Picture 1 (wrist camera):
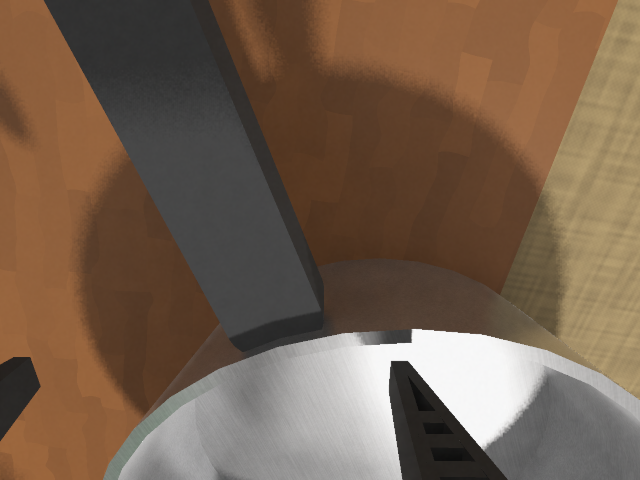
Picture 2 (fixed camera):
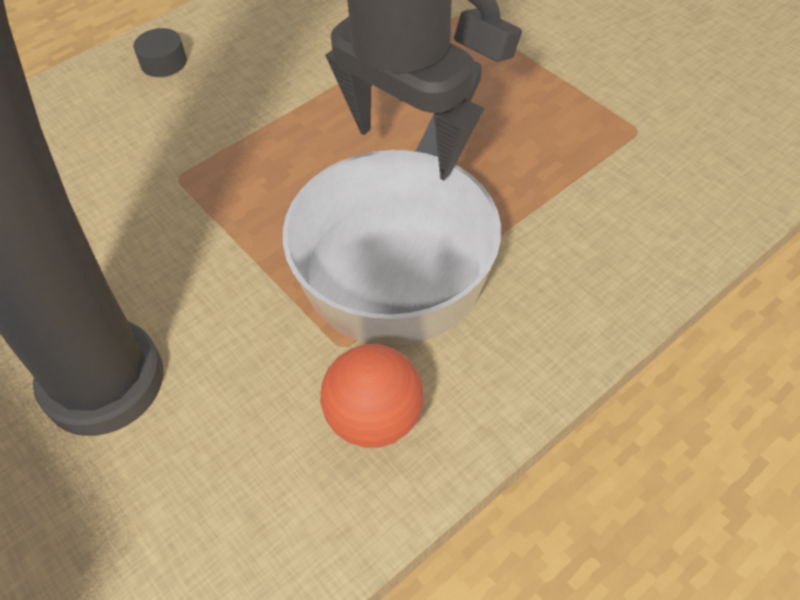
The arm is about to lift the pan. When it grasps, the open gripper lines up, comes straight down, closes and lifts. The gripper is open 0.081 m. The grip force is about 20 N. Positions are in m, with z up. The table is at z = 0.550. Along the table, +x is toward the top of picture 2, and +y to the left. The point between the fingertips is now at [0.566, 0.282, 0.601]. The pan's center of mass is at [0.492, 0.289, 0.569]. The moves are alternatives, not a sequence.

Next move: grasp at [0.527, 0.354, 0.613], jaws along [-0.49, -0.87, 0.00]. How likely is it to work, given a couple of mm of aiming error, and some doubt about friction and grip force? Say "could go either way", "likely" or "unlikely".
unlikely

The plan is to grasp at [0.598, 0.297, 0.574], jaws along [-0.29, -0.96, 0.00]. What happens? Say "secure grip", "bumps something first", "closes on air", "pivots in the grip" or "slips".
bumps something first

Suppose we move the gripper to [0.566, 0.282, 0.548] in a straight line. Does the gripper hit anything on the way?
Yes

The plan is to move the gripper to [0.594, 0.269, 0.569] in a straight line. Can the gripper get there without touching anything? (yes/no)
no

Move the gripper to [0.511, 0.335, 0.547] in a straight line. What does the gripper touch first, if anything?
The pan
